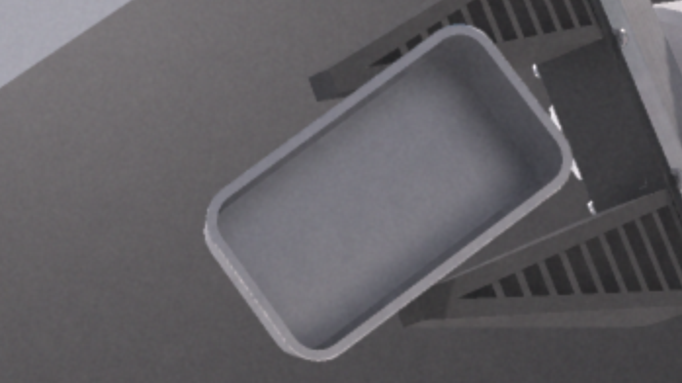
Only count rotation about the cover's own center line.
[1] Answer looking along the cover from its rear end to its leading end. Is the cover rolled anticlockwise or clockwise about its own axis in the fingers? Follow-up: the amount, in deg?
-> Clockwise, 16°

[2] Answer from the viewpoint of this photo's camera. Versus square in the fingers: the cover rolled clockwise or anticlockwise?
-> Anticlockwise
